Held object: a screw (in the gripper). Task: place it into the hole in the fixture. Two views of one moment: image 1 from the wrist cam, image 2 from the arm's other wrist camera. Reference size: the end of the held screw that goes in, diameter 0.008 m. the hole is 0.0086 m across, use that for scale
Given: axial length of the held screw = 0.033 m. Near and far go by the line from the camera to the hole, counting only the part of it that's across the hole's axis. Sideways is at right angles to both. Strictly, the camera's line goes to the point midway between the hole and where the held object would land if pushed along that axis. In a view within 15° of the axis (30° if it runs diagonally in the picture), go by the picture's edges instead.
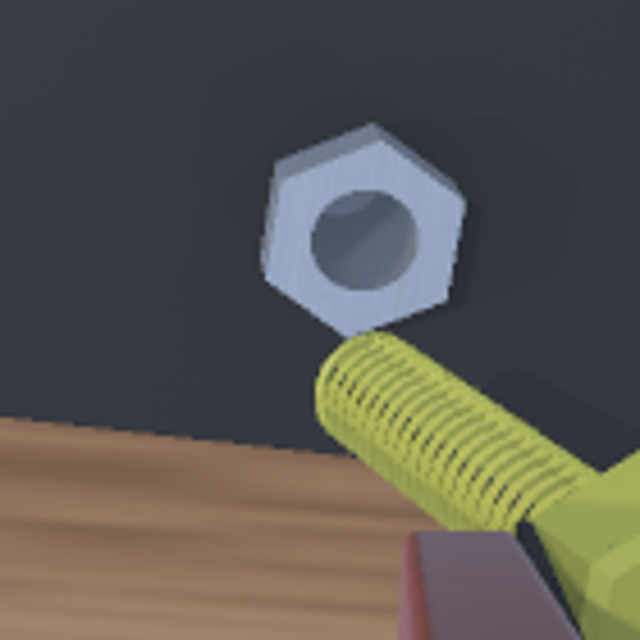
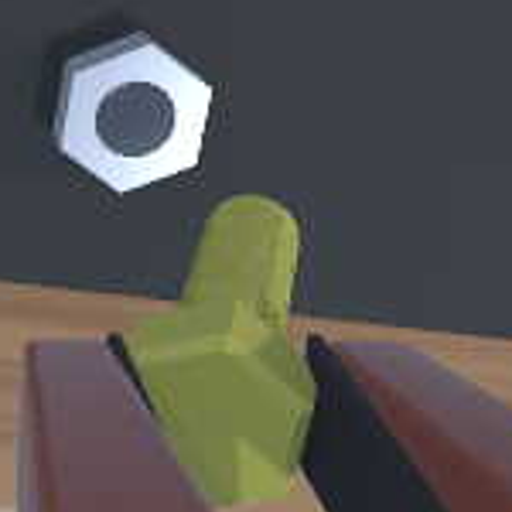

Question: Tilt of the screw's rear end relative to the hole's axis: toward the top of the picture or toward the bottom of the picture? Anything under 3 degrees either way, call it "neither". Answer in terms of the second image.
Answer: neither
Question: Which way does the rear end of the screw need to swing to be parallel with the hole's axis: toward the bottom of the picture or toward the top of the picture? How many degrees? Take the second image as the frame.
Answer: up, 0.7 degrees
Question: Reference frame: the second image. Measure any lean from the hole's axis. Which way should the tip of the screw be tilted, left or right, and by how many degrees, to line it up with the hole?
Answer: Left, 21.5 degrees
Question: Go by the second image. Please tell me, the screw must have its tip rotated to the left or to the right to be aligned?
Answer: To the left.
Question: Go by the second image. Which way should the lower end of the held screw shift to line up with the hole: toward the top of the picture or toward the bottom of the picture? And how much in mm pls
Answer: up, 0.3 mm
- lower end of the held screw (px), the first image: [365, 385]
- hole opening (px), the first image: [364, 241]
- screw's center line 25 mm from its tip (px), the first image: [591, 554]
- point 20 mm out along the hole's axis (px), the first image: [401, 335]
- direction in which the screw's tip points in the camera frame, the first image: [-0.36, -0.27, 0.90]
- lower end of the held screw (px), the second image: [251, 235]
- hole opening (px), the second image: [135, 119]
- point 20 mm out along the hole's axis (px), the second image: [182, 191]
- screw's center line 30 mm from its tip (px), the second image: [210, 404]
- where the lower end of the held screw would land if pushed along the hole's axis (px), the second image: [170, 122]
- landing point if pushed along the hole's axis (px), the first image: [318, 237]
